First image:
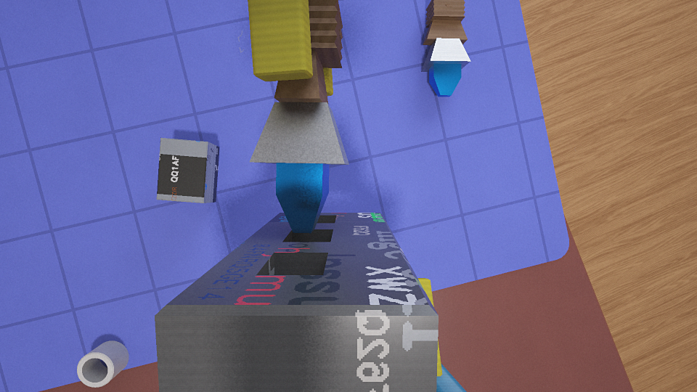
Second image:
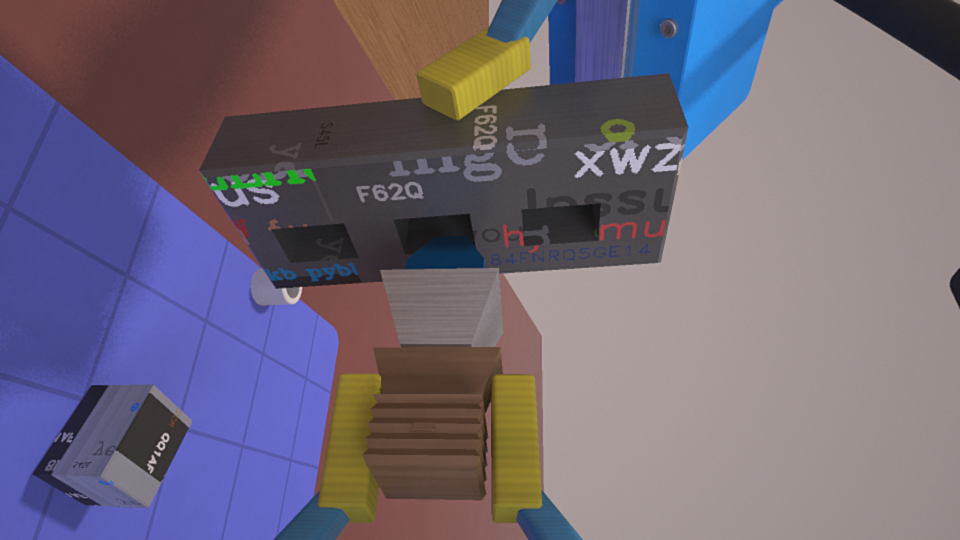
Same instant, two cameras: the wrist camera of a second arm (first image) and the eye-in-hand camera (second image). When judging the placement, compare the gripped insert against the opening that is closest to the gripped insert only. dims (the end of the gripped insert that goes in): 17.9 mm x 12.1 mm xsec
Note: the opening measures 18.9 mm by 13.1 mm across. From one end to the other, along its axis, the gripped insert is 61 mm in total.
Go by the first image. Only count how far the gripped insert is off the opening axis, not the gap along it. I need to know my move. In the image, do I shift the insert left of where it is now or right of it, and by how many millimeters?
Right of it, 2 mm

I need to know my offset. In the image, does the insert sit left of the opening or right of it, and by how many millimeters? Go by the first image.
Left of it, 2 mm

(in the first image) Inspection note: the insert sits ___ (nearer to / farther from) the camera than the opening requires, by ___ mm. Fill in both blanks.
Nearer to, 4 mm

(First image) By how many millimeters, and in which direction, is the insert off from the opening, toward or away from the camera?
4 mm toward the camera

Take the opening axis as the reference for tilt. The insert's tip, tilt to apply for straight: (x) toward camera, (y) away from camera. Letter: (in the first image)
y

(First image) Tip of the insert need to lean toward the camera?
No

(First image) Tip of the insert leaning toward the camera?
Yes
